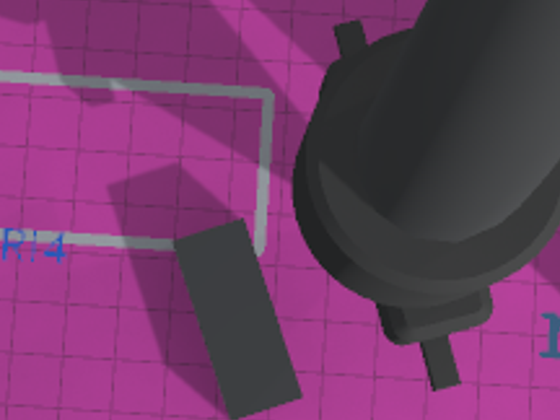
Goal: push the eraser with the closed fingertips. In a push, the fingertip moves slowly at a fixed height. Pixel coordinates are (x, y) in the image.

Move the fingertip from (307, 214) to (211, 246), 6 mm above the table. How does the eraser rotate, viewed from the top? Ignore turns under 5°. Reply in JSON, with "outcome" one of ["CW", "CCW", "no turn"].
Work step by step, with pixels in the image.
In the image, it goes mostly left.
The center of mass is at (237, 319).
The push's line passes above the center of mass.
Pushing left, above the center of mass, turns it counterclockwise.
Answer: {"outcome": "CCW"}
